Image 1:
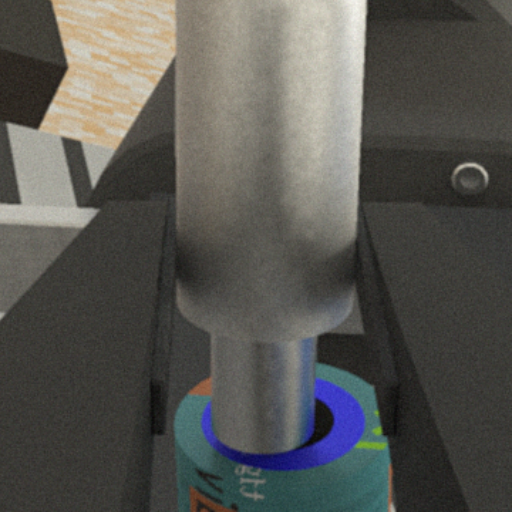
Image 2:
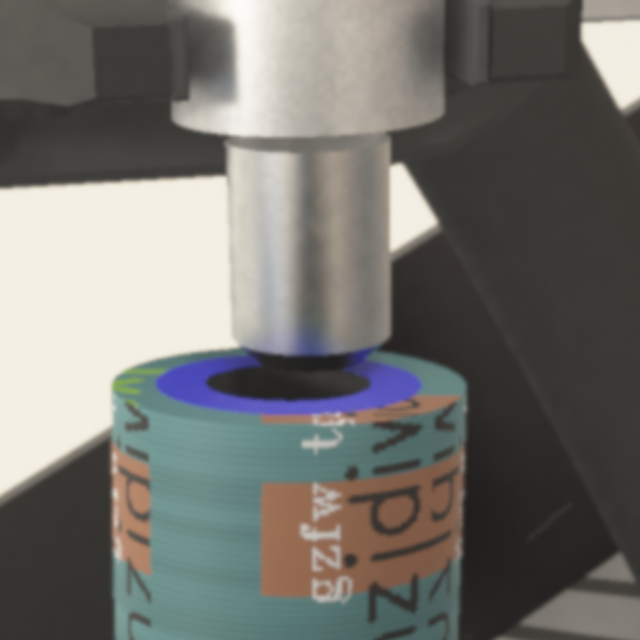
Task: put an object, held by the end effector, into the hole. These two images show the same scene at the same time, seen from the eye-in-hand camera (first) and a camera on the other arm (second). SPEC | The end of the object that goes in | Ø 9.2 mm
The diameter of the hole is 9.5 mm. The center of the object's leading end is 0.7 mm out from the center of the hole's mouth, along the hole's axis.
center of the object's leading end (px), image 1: (262, 437)
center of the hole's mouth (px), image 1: (283, 420)
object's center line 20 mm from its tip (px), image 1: (266, 235)
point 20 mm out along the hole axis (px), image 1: (280, 227)
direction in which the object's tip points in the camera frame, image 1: [-0.01, 0.93, 0.36]
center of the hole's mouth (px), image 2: (288, 382)
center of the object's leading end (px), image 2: (310, 357)
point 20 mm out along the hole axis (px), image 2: (291, 17)
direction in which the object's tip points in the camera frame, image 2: [0.03, 0.93, 0.36]
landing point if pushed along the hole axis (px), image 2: (310, 368)
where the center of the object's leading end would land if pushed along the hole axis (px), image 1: (262, 443)
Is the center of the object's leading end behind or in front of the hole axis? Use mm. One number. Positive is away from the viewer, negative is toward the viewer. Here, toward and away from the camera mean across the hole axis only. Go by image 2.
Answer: 3.9
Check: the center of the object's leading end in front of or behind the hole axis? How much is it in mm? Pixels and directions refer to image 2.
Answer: 3.9 mm behind
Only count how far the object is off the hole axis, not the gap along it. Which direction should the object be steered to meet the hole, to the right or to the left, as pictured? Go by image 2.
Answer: It should be steered to the left.
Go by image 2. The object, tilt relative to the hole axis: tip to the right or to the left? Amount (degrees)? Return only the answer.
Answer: 1.5 degrees right
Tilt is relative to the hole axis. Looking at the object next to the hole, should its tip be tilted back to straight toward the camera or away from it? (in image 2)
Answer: Its tip should be tilted back toward the camera.
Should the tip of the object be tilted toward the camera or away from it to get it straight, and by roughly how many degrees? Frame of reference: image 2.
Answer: Toward the camera, 3.0°
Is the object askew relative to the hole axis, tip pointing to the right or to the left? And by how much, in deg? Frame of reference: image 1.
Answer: 2.0 degrees left
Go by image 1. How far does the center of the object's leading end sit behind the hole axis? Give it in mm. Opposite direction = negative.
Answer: -3.6
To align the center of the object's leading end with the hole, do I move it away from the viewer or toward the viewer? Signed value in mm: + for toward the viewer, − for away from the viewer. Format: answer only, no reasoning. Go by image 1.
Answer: -3.6
